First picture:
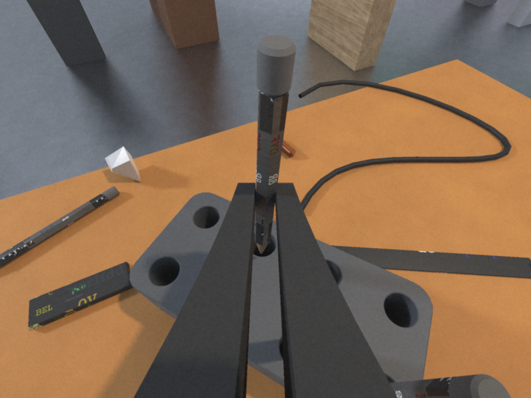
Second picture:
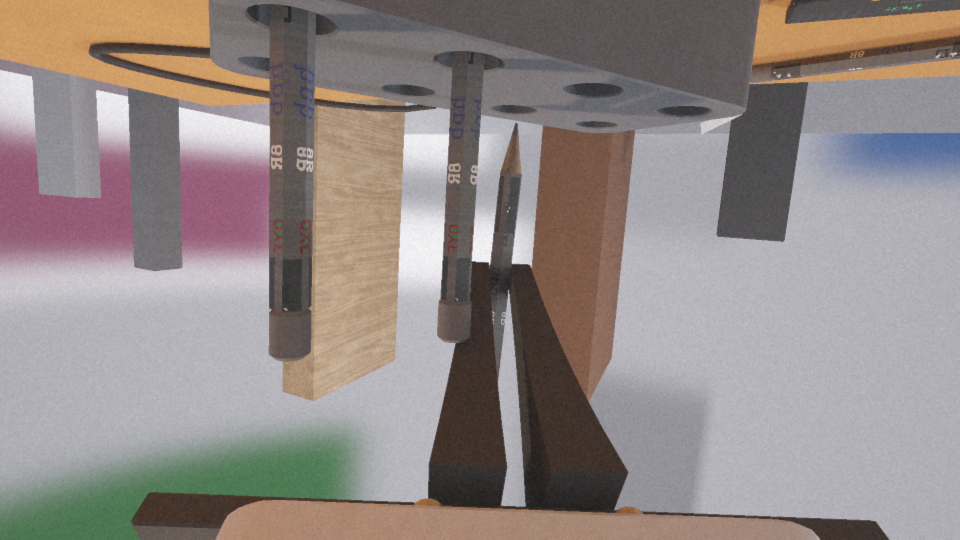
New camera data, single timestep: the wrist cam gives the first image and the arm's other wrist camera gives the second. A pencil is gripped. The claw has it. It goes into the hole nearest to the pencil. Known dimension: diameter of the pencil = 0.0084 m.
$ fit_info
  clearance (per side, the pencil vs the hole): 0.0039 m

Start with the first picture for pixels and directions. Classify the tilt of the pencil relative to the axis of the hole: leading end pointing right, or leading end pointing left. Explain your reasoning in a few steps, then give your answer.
Leading end at (261, 253)
50 mm back along its center line: (265, 199)
If it were straight, that would be at (259, 198)
The difference has a component of 5.6 px right
At about 2.57 px/mm, that's 5.6 / 2.57 = 2.2 mm
Its tail end leans asin(2.2 / 50) = 3° that way, so its leading end points left
Answer: left
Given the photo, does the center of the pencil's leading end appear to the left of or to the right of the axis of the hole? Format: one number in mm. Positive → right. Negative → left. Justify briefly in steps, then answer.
Leading end at (261, 253), hole at (262, 243)
Gap along the axis ≈ 5.8 mm
Pushed straight in, it lands at (261, 257)
Its miss has a component of 1.3 px left
Scale that way ≈ 1.76 px/mm
Offset = 1.3 / 1.76 = 0.7 mm
Answer: -0.7
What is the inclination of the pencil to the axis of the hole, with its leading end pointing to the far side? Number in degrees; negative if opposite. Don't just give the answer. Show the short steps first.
Leading end at (261, 253)
50 mm back along its center line: (265, 199)
If it were straight, that would be at (259, 198)
The difference has a component of 1.7 px to the near side
At about 2.07 px/mm, that's 1.7 / 2.07 = 0.8 mm
Its tail end leans asin(0.8 / 50) = 1° that way, so its leading end points to the far side
Answer: 1
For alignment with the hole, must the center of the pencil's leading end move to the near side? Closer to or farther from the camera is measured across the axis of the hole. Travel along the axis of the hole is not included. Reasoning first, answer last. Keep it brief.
The first picture: leading end at (261, 253), hole at (262, 243)
The second picture: leading end at (516, 123), hole at (513, 110)
Let g be the gap along the axis, d the offset away from the first picture's camera, and s the offset to the right in the first picture
s ≈ -0.7 mm
In the first picture it looks -5.2 mm out along the axis: 0.45 g + 0.89 d = -5.2
In the second picture it looks 4.1 mm out along the axis: 0.98 g + 0.19 d - 0.01 s = 4.1
Solving: g = 5.9 mm, d = -8.8 mm
Answer: no
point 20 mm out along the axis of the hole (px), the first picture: (261, 225)
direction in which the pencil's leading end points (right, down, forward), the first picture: [-0.04, 0.58, 0.81]
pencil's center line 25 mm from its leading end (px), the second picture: (508, 198)
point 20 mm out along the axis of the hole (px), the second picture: (509, 167)
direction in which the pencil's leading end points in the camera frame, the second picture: [0.10, -0.99, -0.11]
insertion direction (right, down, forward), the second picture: [0.06, -0.99, -0.13]
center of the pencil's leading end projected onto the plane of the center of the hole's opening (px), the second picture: (517, 105)
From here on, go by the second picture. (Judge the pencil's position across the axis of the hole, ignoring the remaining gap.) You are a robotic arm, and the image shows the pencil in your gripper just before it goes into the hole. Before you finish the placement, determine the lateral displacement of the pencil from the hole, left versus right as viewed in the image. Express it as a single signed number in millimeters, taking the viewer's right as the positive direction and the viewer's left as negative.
+1.3 mm
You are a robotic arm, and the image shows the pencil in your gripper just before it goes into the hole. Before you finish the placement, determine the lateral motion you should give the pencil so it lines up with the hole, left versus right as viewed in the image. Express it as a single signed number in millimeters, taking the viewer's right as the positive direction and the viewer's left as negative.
-1.3 mm
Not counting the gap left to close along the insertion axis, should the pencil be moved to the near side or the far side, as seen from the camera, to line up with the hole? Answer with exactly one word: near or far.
far
